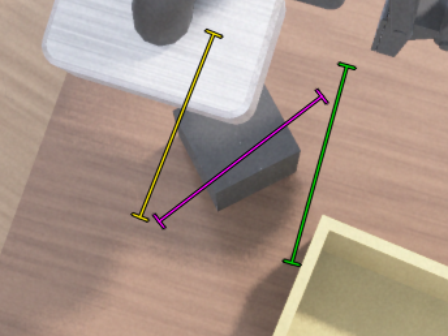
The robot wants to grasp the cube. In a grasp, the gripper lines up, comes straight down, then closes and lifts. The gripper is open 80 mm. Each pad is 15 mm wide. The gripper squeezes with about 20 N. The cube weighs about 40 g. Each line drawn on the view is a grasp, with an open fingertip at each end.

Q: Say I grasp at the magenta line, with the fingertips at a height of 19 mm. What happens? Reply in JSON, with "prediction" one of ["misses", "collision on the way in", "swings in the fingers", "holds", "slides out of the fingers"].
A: {"prediction": "holds"}
